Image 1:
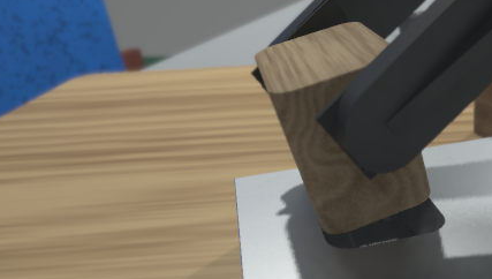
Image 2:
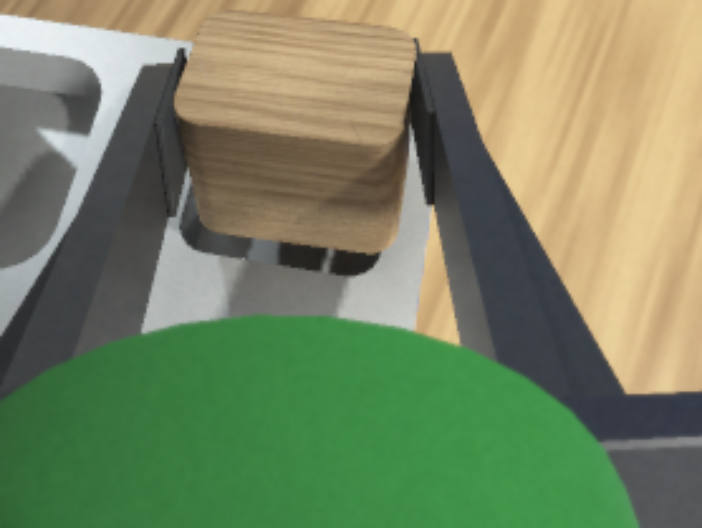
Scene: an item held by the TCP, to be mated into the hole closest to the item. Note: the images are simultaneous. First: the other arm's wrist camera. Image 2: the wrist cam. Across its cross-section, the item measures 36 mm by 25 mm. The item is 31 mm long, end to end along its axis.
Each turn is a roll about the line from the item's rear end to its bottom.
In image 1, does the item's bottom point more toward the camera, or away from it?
away

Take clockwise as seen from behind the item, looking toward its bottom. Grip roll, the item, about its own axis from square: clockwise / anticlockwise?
clockwise
